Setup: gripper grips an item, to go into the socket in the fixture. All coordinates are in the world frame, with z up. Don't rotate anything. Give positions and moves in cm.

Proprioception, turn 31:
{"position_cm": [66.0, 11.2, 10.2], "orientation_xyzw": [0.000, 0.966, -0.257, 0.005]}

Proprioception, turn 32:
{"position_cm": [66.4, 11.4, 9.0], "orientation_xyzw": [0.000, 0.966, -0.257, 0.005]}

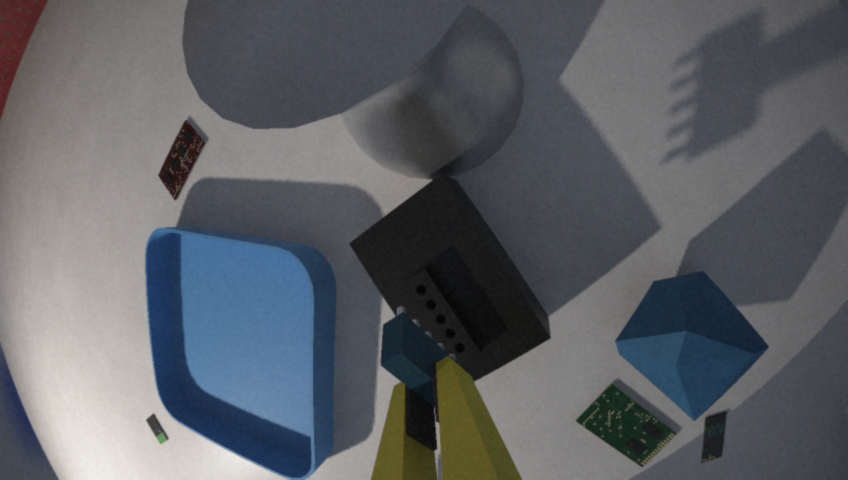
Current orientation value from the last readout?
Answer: [0.000, 0.966, -0.257, 0.005]

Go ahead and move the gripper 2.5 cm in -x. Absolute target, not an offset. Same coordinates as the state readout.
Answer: [63.9, 11.4, 9.0]
